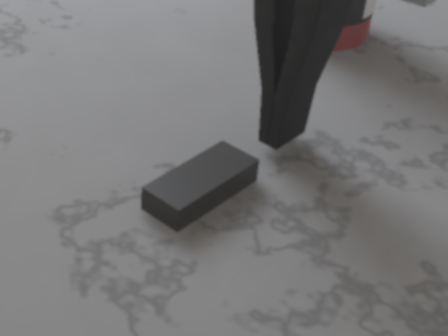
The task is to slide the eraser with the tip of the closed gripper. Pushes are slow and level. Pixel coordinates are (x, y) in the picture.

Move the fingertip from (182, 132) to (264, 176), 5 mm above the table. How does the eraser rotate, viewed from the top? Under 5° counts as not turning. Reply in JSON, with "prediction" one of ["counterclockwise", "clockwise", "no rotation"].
{"prediction": "clockwise"}
